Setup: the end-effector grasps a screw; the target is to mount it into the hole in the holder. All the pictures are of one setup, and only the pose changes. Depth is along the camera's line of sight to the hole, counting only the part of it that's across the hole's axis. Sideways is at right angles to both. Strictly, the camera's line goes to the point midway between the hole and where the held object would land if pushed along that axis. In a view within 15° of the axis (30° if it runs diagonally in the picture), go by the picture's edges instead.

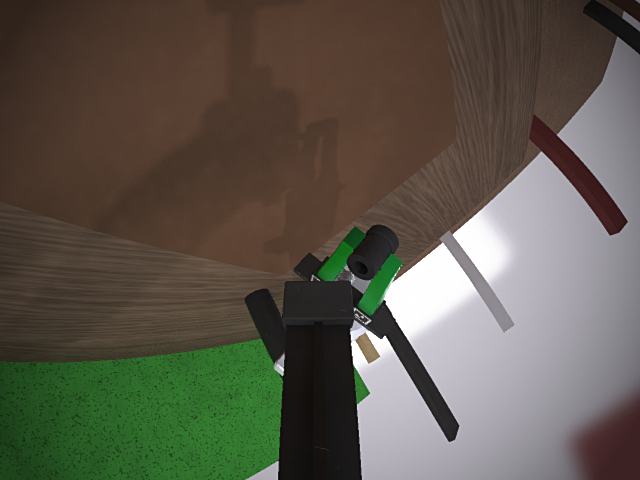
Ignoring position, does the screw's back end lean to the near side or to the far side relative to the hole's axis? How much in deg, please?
Near side, 5.6°
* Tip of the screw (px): (348, 276)
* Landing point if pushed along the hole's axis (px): (352, 270)

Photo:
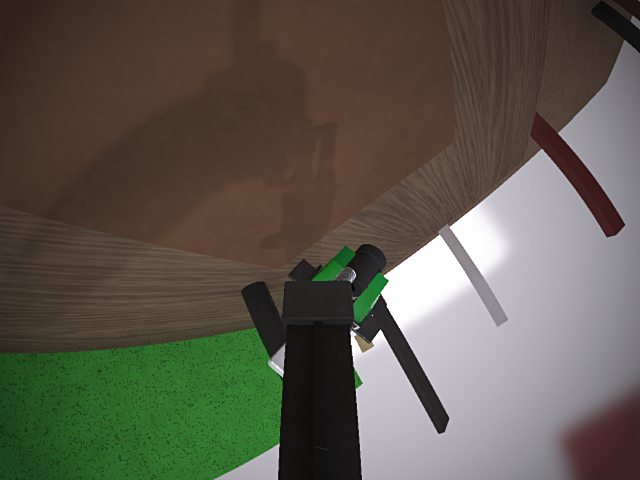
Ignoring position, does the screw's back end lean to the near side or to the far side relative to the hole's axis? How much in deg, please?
Near side, 2.0°
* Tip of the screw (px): (349, 272)
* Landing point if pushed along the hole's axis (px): (350, 271)

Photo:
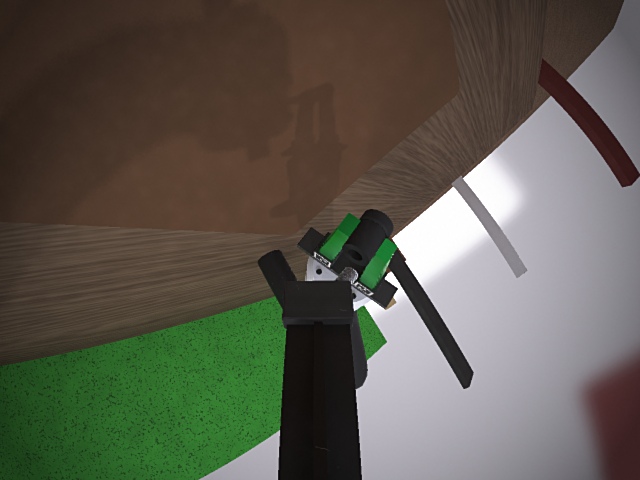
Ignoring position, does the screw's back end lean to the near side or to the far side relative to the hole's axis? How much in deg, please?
Near side, 9.5°
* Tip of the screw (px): (351, 272)
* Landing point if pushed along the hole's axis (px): (361, 258)

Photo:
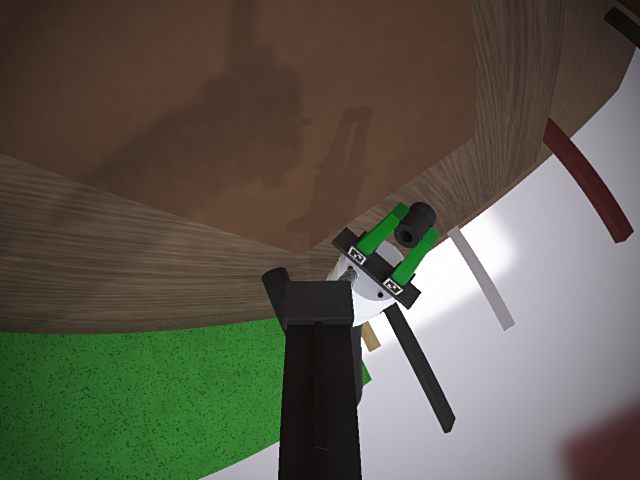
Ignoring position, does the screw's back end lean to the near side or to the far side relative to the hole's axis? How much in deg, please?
Near side, 0.4°
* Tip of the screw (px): (353, 274)
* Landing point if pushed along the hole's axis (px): (392, 229)

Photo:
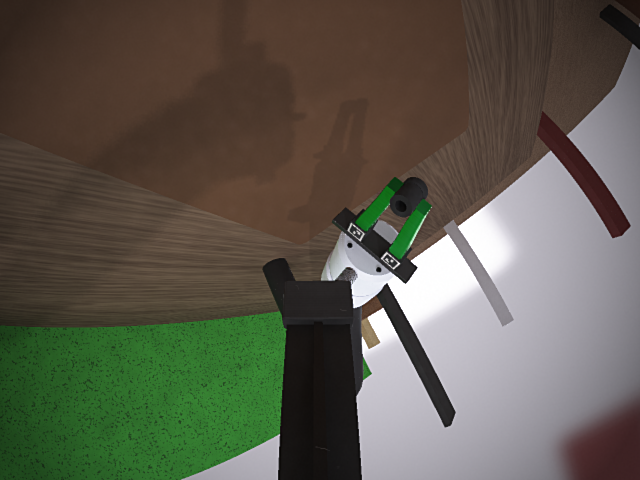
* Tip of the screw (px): (351, 272)
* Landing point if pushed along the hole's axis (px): (404, 212)

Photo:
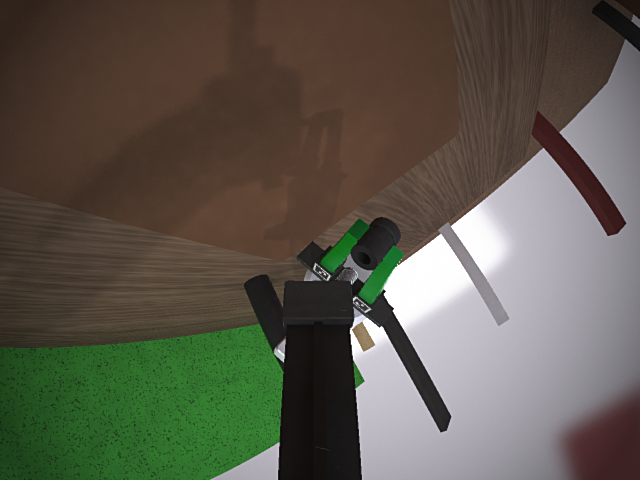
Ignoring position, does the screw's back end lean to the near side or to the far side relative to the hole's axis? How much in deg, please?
0.0°
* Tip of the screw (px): (351, 272)
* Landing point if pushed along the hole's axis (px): (363, 258)

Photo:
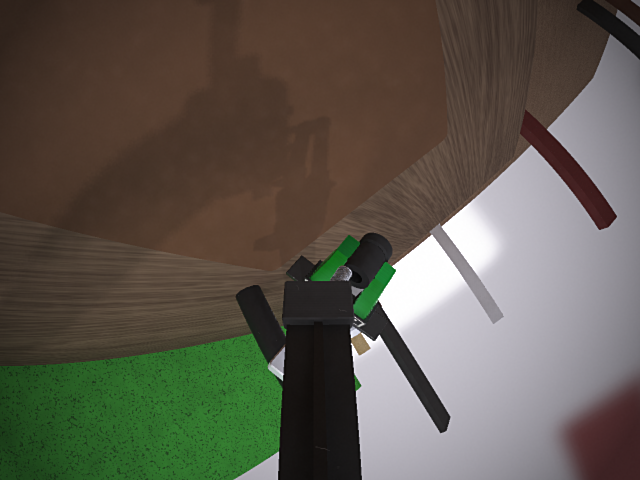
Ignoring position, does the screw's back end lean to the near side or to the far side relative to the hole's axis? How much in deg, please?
Near side, 2.8°
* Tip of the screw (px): (345, 271)
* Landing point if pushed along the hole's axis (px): (345, 270)

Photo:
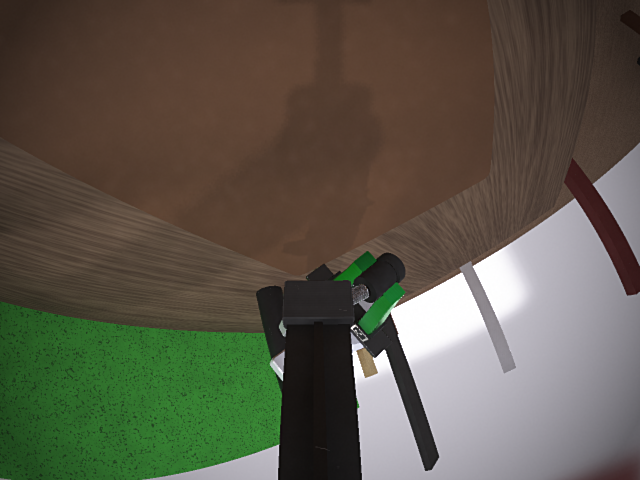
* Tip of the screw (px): (363, 291)
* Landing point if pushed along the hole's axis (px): (371, 284)
